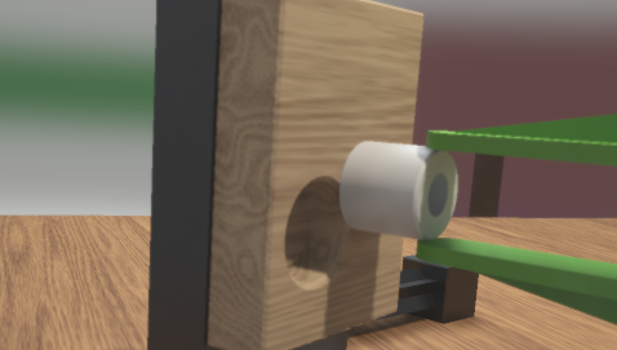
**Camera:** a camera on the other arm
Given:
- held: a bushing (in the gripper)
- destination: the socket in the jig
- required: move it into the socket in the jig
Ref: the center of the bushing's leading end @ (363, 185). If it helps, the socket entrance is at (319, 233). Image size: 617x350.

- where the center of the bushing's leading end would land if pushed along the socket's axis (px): (363, 185)
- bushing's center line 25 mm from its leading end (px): (434, 194)
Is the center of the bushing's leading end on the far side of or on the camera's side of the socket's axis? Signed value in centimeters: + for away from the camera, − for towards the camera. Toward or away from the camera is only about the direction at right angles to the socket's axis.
+2.12
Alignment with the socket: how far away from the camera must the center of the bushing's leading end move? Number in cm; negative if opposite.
-2.12
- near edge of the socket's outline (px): (289, 230)
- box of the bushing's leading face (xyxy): [339, 141, 385, 229]
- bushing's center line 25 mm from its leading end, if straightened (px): (434, 194)
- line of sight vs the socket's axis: 57 deg
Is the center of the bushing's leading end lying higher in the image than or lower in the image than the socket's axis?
higher
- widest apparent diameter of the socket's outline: 104 px
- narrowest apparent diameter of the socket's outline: 57 px
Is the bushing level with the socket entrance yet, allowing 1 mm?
yes
